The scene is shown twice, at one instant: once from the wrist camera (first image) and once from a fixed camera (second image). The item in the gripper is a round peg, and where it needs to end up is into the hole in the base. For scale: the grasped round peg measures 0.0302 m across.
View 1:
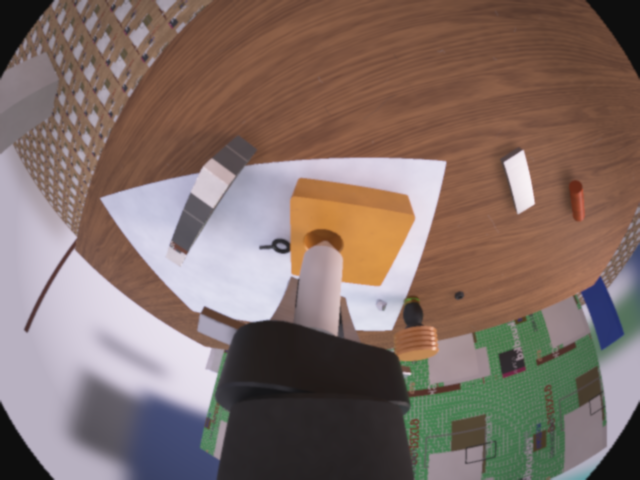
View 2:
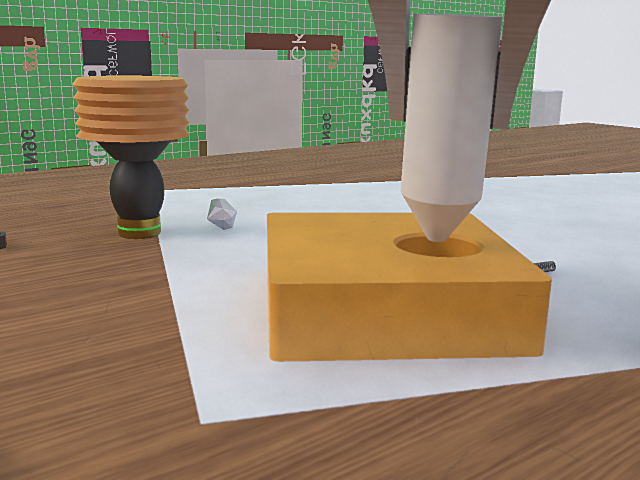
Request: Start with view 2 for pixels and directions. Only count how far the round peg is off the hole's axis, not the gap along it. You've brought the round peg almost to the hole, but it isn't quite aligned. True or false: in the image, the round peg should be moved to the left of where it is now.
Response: False
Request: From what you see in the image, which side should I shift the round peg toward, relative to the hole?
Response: The right
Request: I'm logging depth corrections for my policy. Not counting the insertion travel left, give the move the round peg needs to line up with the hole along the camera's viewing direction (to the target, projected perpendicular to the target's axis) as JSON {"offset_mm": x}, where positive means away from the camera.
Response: {"offset_mm": 4}
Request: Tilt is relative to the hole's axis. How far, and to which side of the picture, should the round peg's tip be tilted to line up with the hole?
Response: 2° to the right
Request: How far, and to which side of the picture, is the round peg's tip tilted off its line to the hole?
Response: 2° to the left
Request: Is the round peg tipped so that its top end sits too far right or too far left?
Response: right
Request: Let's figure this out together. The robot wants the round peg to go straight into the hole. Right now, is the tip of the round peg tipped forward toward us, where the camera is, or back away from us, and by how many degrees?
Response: Back away from us, 4 degrees.
